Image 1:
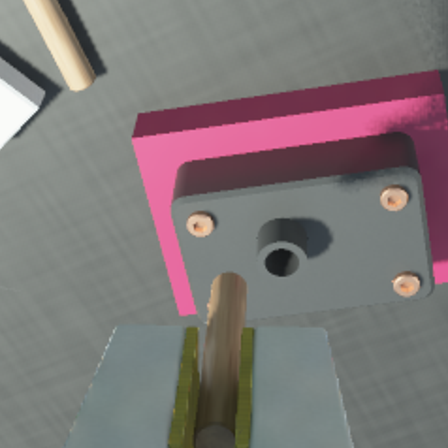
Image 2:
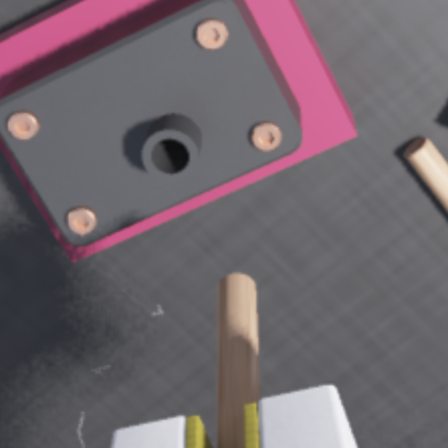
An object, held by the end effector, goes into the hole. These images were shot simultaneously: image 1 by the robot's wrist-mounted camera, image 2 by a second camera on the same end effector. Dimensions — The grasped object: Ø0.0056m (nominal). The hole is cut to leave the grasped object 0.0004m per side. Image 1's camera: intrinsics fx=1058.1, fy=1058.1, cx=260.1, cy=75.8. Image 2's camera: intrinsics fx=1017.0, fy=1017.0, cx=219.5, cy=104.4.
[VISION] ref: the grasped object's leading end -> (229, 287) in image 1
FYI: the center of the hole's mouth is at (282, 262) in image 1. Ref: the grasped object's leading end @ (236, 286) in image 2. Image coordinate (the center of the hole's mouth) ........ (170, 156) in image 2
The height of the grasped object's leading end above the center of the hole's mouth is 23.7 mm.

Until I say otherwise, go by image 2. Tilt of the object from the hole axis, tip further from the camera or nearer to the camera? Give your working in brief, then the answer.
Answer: Tip at (236, 286)
20 mm back along its center line: (238, 391)
If it were straight, that would be at (230, 367)
The difference has a component of 25.3 px further from the camera
At about 6.58 px/mm, that's 25.3 / 6.58 = 3.8 mm
Its rear end leans asin(3.8 / 20) = 11° that way, so its tip points nearer to the camera
Answer: nearer

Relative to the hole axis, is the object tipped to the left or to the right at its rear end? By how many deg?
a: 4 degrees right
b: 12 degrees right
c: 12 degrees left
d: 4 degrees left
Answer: a

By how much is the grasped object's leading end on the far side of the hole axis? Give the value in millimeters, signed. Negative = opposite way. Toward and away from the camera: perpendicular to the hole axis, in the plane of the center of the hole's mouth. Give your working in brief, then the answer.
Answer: Image 2: tip at (236, 286), hole at (170, 156)
Image 1: tip at (229, 287), hole at (282, 262)
Let g be the gap along the axis, d the offset away from image 2's camera, and s the offset to the right in image 2
s ≈ 13.1 mm
In image 2 it looks 16.2 mm out along the axis: 0.41 g + 0.91 d - 0.09 s = 16.2
In image 1 it looks 3.9 mm out along the axis: 0.61 g - 0.72 d - 0.34 s = 3.9
Solving: g = 23.7 mm, d = 8.4 mm
Answer: +8.4
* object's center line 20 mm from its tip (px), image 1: (223, 353)
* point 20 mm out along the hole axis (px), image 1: (281, 337)
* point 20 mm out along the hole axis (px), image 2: (157, 210)
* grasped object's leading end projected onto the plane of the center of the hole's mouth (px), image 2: (241, 213)
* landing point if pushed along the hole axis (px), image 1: (236, 202)
